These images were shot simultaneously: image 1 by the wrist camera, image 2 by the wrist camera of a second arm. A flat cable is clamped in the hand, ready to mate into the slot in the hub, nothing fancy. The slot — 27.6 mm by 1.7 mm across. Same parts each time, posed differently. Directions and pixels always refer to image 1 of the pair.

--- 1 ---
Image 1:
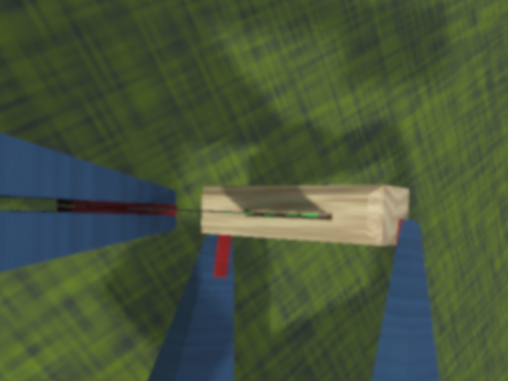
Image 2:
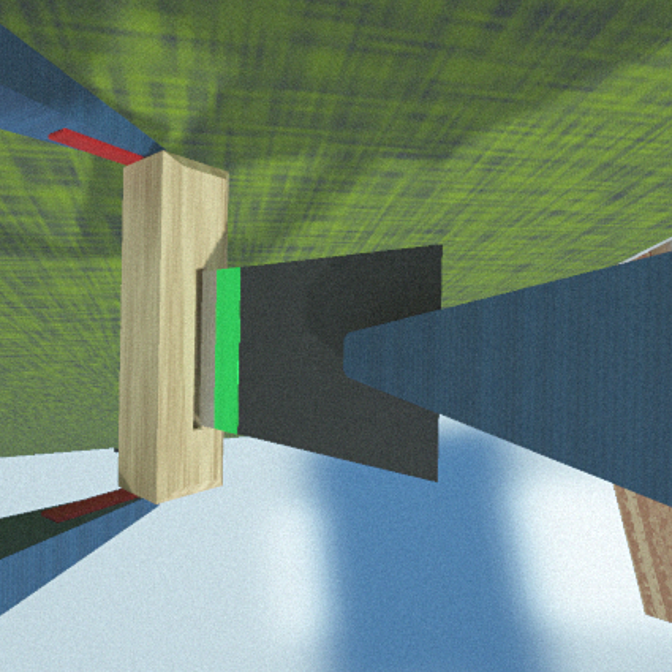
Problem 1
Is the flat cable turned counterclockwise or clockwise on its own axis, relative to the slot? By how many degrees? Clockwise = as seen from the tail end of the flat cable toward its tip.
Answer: 0°
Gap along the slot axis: 0.7 mm

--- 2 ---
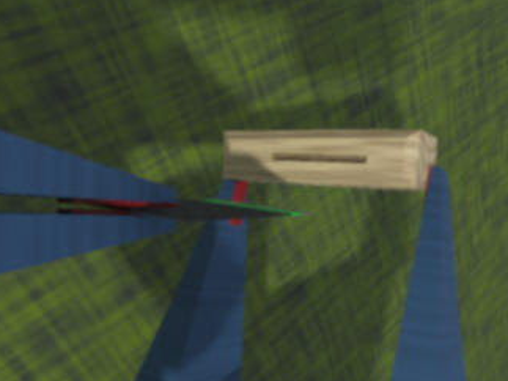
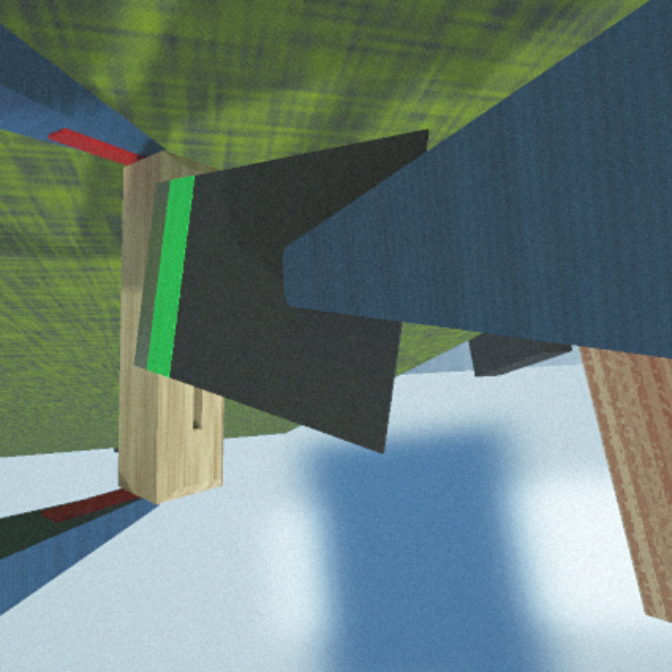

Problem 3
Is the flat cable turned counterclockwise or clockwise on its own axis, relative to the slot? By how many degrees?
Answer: 3° clockwise
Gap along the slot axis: 5.6 mm

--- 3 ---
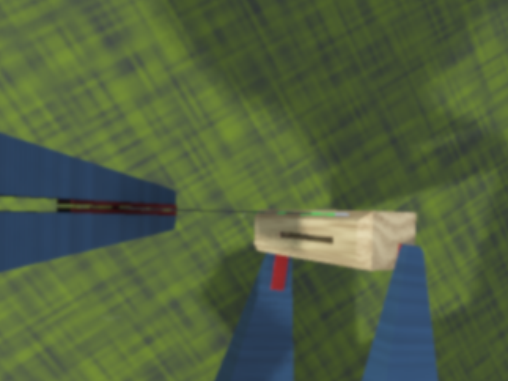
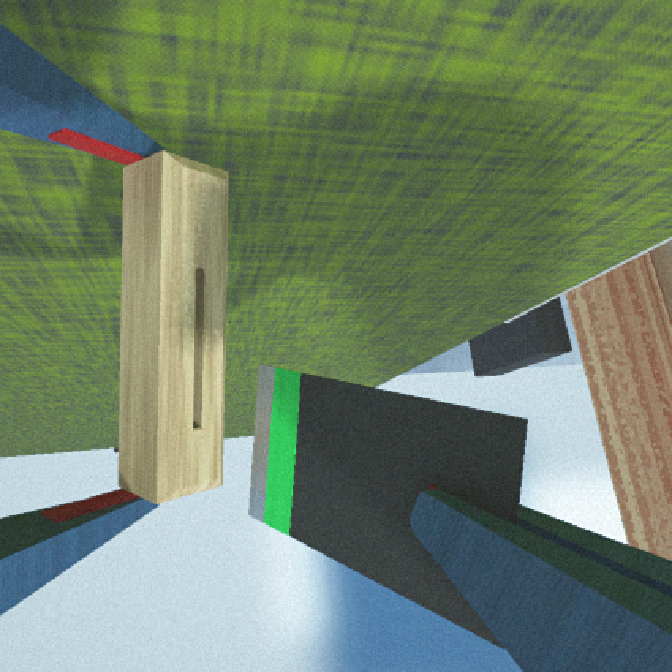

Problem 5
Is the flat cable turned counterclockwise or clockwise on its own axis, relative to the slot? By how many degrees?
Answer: 0°
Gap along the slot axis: 7.3 mm

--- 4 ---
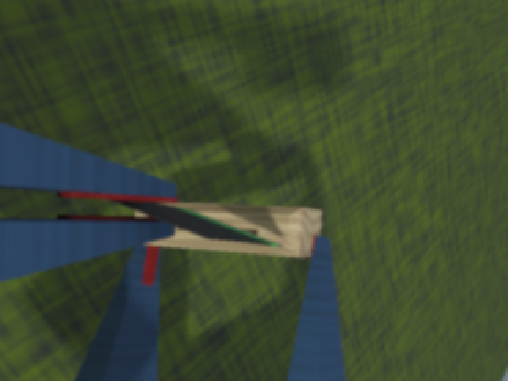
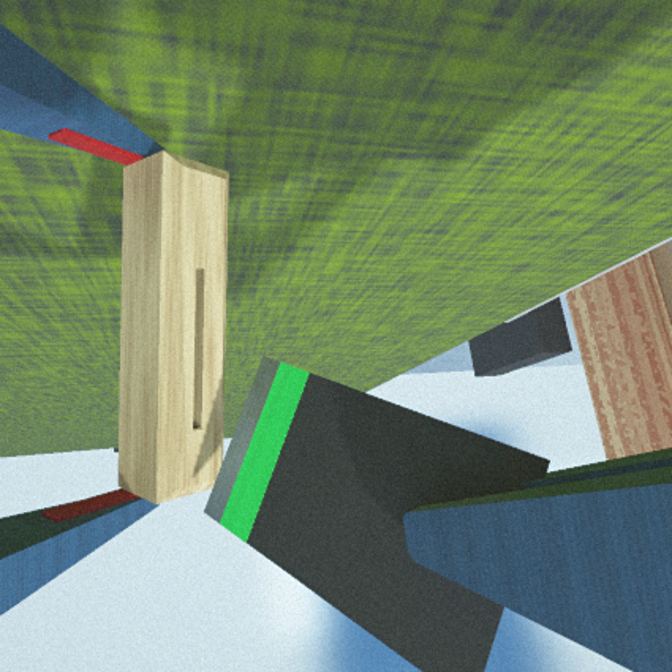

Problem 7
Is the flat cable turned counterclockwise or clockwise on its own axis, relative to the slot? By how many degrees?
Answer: 17° clockwise
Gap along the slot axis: 9.2 mm
